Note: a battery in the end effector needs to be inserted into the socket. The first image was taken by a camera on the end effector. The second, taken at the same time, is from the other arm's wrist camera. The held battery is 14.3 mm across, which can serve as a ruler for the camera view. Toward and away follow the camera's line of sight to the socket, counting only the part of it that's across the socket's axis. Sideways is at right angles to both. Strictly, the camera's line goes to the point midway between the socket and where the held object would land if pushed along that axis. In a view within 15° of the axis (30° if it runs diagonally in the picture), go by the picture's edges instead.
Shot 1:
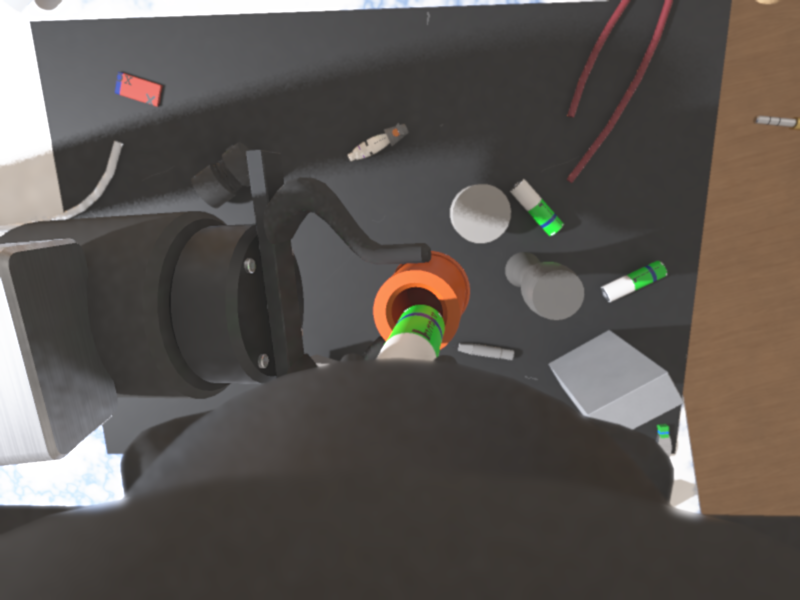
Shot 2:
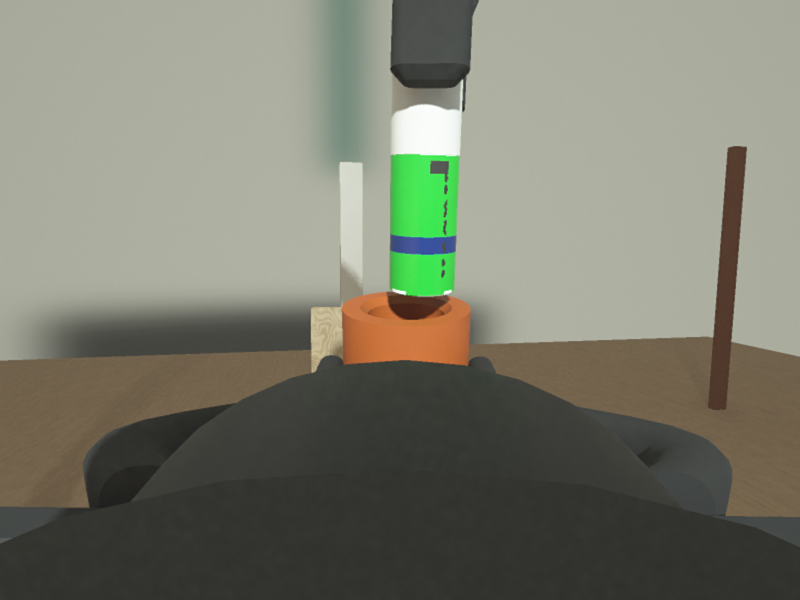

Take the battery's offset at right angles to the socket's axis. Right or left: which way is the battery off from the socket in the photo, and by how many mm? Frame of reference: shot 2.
Right, 3 mm
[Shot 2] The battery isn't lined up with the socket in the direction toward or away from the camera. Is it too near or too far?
Too far
